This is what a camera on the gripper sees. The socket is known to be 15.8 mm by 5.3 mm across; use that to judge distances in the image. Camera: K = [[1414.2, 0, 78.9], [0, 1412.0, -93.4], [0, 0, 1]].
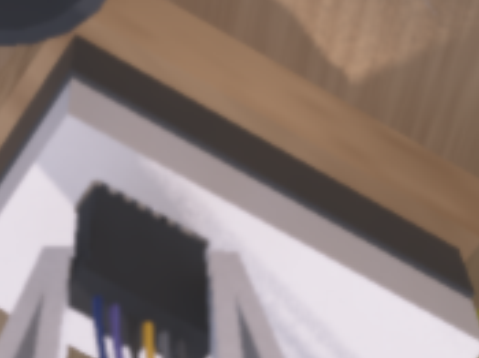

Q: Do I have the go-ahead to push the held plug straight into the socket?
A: Yes. It's lined up and straight, so push it straight in.
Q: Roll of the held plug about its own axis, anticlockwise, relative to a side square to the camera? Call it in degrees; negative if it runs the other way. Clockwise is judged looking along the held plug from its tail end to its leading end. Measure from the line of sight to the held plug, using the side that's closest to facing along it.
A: -30
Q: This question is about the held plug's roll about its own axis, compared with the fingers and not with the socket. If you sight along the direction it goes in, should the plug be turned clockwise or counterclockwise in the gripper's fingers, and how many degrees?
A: Counterclockwise, 31 degrees
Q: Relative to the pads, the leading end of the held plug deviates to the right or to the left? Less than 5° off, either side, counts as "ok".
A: ok
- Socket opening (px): (141, 226)
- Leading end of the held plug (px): (141, 227)
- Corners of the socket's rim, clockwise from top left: (94, 177), (212, 241), (187, 274), (70, 211)
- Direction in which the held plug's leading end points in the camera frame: [0.05, -0.33, 0.94]
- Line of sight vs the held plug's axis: 32°
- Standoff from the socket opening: 0.2 mm
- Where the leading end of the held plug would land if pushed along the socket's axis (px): (141, 226)
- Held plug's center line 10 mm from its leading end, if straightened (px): (140, 278)
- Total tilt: 0°
